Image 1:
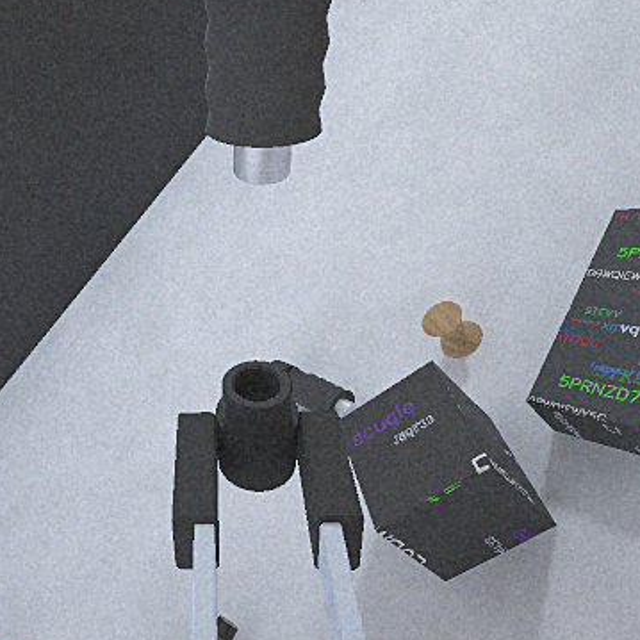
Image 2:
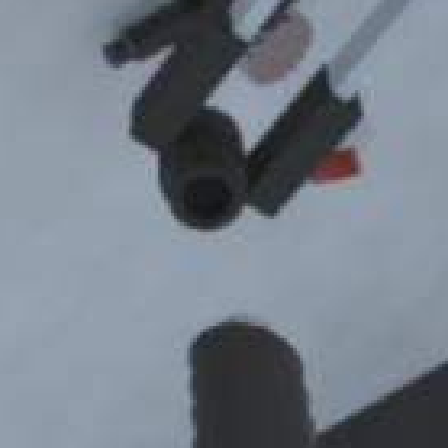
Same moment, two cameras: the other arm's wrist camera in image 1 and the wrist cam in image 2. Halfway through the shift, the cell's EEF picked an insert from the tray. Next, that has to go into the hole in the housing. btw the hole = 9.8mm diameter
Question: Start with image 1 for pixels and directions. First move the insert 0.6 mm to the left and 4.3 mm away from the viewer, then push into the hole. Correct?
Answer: Yes. It's already straight, so go ahead.
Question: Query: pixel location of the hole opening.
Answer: (257, 383)
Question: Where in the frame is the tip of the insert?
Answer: (261, 172)
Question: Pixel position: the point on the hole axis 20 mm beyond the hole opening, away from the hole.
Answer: (257, 307)
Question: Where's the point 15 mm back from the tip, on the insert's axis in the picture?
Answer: (264, 81)
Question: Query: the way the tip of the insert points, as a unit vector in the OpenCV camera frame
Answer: [0.05, 0.83, 0.55]
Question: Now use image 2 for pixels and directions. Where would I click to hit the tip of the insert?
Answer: (242, 337)
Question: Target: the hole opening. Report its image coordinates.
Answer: (206, 198)
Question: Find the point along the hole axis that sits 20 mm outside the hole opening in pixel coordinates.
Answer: (213, 253)
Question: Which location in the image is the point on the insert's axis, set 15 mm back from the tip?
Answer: (250, 398)
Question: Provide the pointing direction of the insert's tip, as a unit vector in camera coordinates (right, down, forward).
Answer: [0.08, -0.44, 0.89]
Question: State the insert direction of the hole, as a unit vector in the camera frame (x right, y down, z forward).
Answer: [0.06, -0.45, 0.89]
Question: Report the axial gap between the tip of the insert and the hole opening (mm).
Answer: 50.8
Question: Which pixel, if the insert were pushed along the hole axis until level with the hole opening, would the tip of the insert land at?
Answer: (218, 181)
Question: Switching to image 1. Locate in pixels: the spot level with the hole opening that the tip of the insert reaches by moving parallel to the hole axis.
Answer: (259, 398)
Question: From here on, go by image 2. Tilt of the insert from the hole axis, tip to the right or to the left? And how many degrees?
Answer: 1 degree right
